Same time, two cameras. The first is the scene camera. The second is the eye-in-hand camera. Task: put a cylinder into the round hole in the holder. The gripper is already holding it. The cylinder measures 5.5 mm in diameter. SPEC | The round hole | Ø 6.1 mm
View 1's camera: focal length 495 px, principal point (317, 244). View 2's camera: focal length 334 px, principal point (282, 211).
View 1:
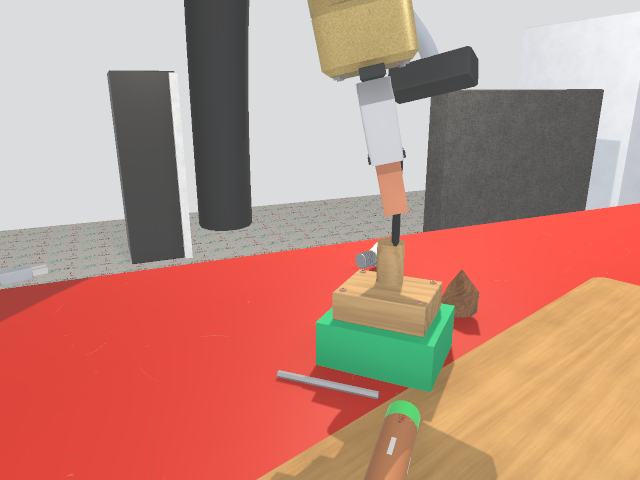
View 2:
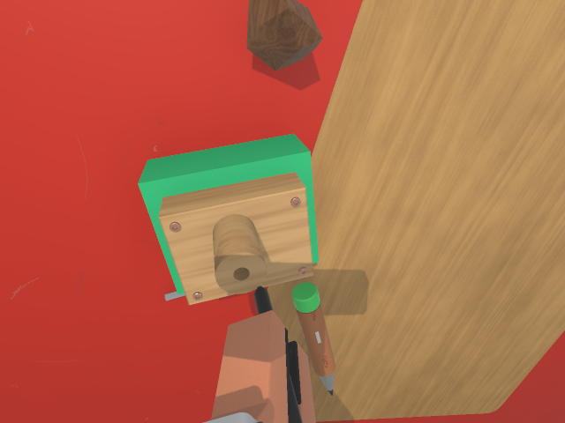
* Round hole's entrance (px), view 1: (391, 241)
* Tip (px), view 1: (395, 246)
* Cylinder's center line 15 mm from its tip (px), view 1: (396, 224)
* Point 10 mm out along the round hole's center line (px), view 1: (391, 228)
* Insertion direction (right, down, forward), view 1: [0.01, 0.96, 0.29]
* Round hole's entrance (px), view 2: (241, 274)
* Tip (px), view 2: (259, 288)
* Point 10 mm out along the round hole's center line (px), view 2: (244, 291)
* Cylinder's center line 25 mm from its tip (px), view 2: (271, 339)
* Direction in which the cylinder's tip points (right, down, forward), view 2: [-0.21, -0.46, 0.86]
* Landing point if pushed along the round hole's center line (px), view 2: (259, 288)
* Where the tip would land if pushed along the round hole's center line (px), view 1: (395, 246)
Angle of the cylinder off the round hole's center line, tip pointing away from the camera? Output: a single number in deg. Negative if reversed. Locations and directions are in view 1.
0
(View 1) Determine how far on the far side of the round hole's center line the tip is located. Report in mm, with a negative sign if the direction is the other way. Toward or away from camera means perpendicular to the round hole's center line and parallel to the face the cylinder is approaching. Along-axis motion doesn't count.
-10.0
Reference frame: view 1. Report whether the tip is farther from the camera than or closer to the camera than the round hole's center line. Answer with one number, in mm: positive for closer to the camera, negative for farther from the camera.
+10.0
